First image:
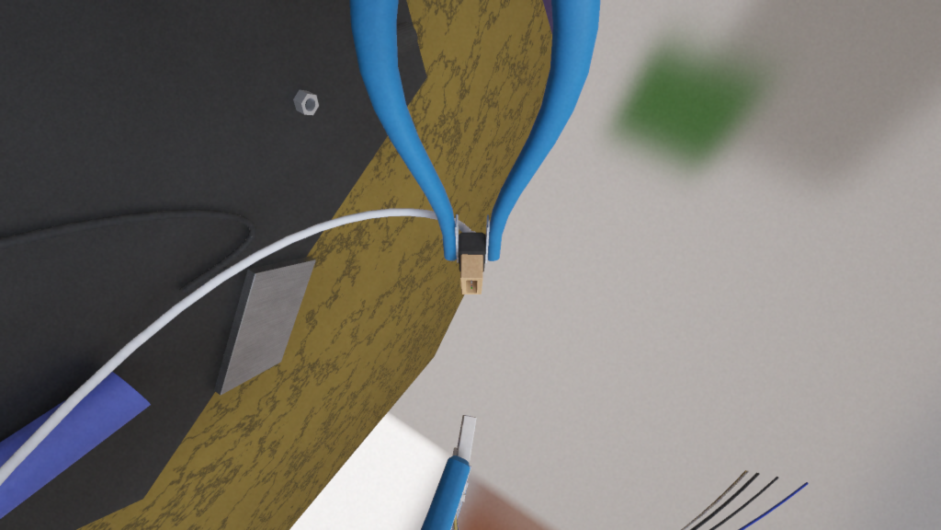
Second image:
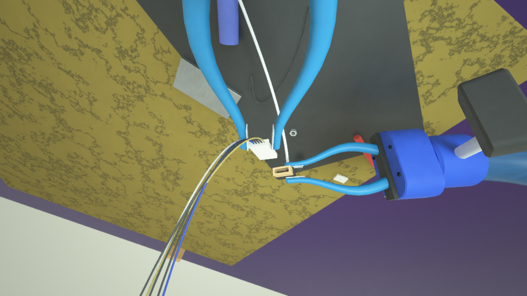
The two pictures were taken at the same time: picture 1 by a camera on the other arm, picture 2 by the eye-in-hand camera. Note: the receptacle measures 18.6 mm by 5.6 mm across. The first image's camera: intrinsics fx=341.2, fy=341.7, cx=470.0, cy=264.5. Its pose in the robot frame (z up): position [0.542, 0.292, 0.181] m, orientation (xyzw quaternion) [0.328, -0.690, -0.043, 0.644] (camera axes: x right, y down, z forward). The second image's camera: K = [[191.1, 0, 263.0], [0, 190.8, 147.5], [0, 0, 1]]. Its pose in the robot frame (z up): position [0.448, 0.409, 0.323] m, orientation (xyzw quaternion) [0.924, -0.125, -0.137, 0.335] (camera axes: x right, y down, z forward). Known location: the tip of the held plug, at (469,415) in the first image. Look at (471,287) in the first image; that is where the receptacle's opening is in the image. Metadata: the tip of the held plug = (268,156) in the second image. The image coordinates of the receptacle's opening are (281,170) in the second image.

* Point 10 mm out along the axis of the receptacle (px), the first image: (471,306)
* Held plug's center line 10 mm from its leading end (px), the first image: (464,442)
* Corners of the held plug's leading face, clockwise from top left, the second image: (260,155), (277,153), (277,158), (259,160)
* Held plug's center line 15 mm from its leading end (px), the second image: (263,149)
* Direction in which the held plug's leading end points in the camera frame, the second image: [0.36, 0.47, 0.81]
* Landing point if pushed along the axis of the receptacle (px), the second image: (284,169)
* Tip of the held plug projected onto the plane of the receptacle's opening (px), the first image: (470,284)
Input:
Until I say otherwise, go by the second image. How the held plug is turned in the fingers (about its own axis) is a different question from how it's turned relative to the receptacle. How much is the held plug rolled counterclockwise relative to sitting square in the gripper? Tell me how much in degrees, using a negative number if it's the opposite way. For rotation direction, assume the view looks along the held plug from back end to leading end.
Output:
-4
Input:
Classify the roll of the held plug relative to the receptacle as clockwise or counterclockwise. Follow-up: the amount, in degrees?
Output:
3° clockwise
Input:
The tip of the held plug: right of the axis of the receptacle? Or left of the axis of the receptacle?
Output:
Right
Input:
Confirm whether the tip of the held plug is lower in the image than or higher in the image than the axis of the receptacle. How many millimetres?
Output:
0.6 mm higher
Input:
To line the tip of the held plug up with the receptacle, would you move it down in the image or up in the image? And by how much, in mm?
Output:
0.6 mm down
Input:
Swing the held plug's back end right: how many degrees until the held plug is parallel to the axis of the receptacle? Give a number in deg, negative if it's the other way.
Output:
0
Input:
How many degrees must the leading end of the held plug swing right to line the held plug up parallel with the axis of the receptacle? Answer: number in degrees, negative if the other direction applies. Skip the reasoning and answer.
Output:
0
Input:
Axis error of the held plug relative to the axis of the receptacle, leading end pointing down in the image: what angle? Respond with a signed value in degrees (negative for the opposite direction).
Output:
10
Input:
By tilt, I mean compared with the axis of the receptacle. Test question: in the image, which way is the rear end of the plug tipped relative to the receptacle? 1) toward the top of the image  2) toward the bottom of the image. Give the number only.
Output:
1
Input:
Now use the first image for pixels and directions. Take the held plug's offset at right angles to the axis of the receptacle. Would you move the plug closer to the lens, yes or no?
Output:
No
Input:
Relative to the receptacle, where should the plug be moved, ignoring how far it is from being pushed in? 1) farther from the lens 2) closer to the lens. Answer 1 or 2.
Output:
1
